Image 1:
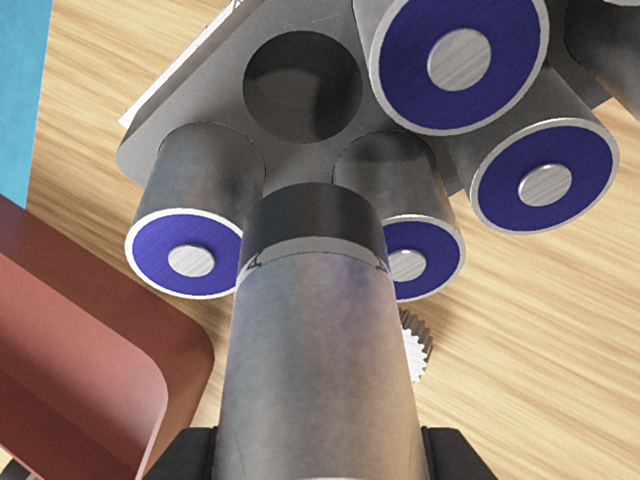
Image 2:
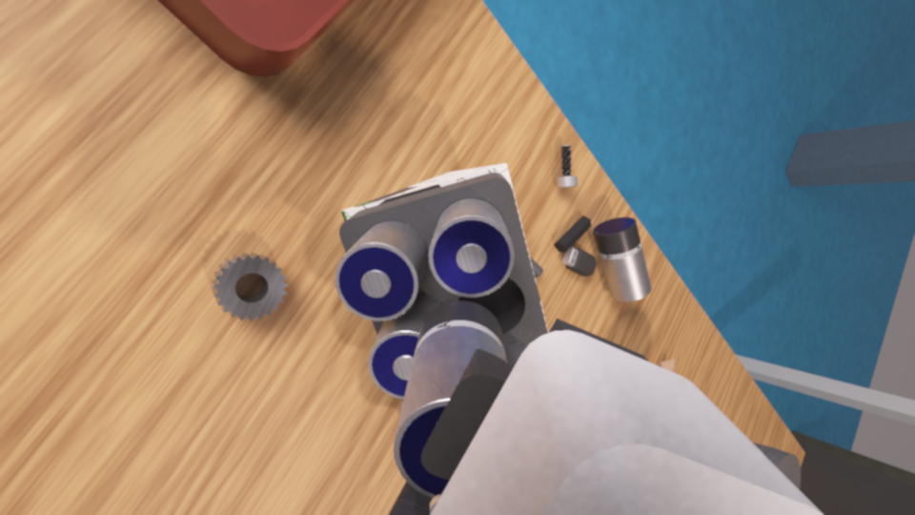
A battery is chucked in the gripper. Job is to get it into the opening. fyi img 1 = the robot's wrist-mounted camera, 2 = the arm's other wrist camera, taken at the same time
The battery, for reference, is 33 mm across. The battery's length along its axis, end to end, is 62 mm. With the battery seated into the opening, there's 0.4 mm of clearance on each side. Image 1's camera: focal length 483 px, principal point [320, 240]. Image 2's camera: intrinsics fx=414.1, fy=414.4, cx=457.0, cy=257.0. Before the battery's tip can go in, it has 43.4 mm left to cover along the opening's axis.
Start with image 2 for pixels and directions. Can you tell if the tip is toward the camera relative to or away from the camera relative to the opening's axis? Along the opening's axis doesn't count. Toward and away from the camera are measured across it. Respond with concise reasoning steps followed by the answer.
Image 2: tip at [460, 338], opening at [491, 305]
Image 1: tip at [313, 237], opening at [303, 91]
Let g be the gap along the axis, d the offset away from image 2's camera, and s the offset to the right in image 2
s ≈ -14.3 mm
In image 2 it looks 11.4 mm out along the axis: 0.41 g + 0.91 d + 0.08 s = 11.4
In image 1 it looks 32.9 mm out along the axis: 0.44 g - 0.44 d - 0.78 s = 32.9
Solving: g = 43.6 mm, d = -5.8 mm
=> Toward

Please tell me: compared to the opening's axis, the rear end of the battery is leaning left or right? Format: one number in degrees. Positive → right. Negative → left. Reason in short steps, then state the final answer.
Tip at [460, 338]
20 mm back along its center line: [459, 366]
If it were straight, that would be at [459, 366]
The difference has a component of 0.0 px right
At about 2.85 px/mm, that's 0.0 / 2.85 = 0.0 mm
Its rear end leans asin(0.0 / 20) = 0° that way
=> 0
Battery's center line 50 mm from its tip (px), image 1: [319, 449]
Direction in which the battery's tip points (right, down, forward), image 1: [-0.03, -0.69, 0.73]
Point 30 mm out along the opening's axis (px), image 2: [495, 334]
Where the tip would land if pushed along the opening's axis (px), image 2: [462, 296]
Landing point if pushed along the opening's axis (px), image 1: [310, 139]
